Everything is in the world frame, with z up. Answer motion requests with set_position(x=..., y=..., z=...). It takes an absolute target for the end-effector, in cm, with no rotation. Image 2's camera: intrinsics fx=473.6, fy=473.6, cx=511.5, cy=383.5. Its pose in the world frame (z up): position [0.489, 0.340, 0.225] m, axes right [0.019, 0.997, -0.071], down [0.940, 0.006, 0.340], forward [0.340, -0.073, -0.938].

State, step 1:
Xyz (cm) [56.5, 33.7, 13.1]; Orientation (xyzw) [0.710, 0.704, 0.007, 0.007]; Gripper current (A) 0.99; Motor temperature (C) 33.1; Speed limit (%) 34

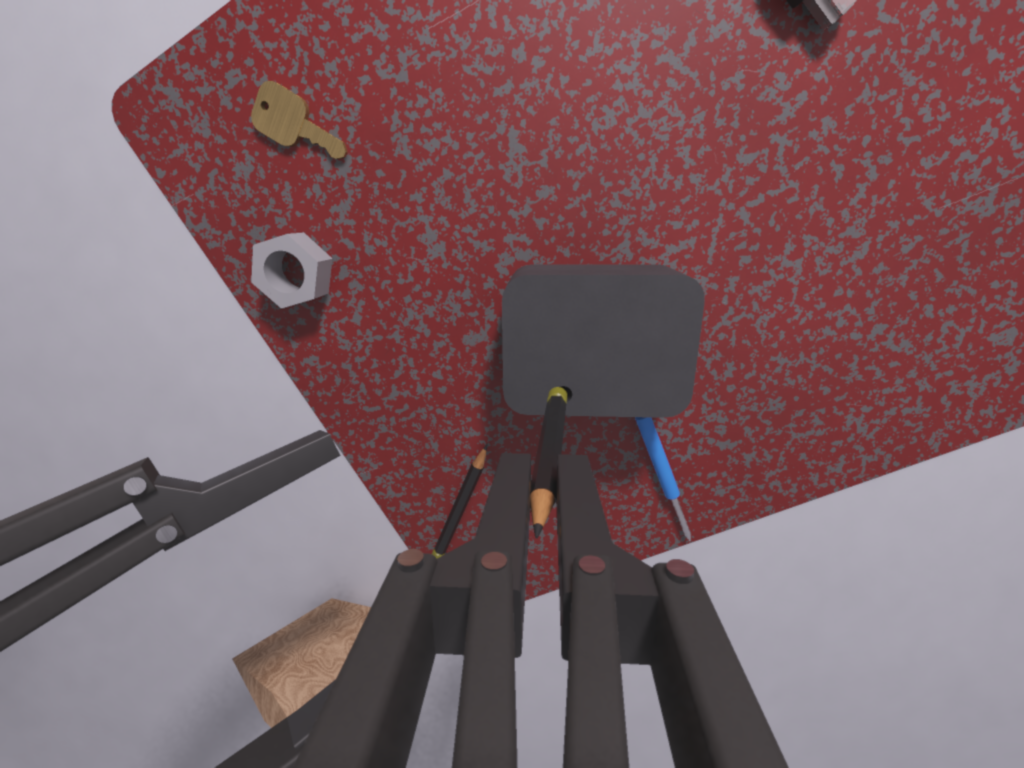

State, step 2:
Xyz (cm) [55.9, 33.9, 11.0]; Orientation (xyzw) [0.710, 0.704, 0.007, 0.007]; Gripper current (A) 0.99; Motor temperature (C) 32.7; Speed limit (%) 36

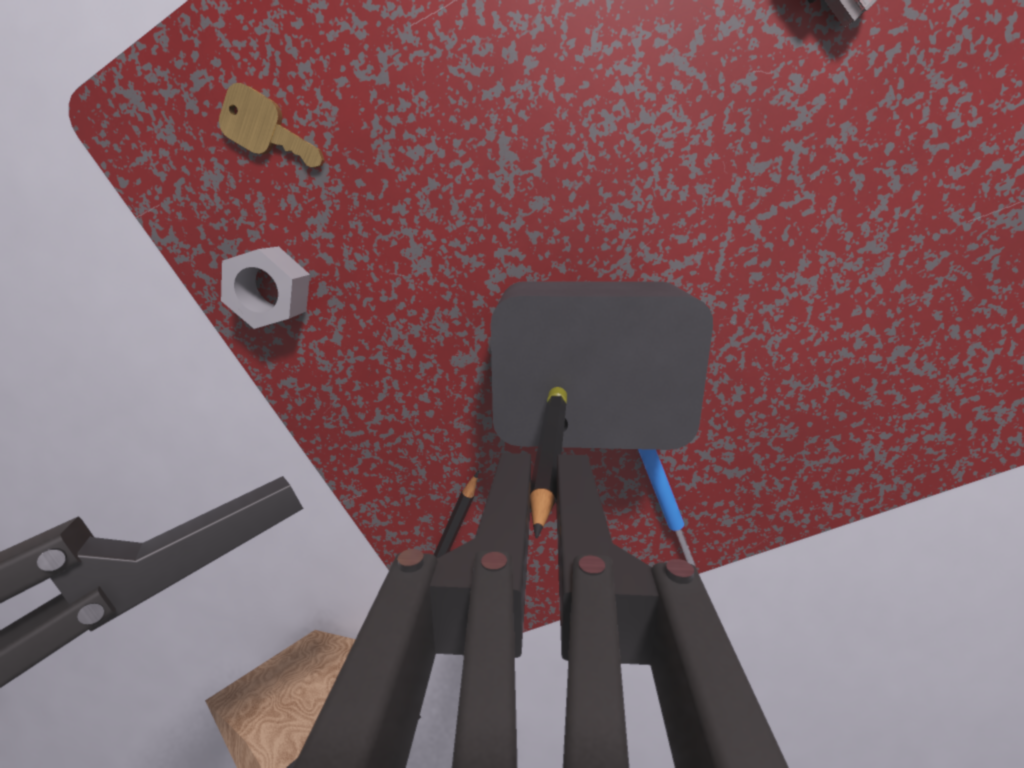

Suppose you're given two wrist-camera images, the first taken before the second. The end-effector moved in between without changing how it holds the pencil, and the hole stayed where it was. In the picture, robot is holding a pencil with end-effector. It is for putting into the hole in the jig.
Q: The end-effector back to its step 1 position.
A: set_position(x=56.5, y=33.7, z=13.1)
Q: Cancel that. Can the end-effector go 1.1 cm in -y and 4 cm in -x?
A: set_position(x=51.9, y=32.8, z=11.0)
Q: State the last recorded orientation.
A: [0.710, 0.704, 0.007, 0.007]
